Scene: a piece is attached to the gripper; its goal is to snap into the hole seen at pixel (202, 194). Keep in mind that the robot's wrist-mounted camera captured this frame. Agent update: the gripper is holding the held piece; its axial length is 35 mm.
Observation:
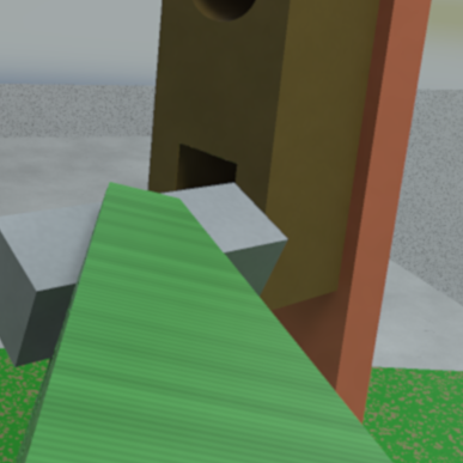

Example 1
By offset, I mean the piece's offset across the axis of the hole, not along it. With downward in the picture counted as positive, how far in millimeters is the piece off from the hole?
+8.0 mm
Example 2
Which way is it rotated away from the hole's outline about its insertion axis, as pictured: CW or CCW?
CW
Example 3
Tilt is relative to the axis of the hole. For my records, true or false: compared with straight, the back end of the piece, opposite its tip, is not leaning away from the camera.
False
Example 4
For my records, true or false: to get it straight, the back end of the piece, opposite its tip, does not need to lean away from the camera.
True
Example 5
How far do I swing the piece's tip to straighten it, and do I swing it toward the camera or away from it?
2°, away from the camera
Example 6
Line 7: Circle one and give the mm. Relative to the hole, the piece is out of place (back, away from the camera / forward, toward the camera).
Forward, toward the camera, 14.5 mm
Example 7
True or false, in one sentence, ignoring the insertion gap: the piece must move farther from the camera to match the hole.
True, it must move farther from the camera.
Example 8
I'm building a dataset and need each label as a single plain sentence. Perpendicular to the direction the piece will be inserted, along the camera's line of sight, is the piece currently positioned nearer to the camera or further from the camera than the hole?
It is positioned nearer to the camera.
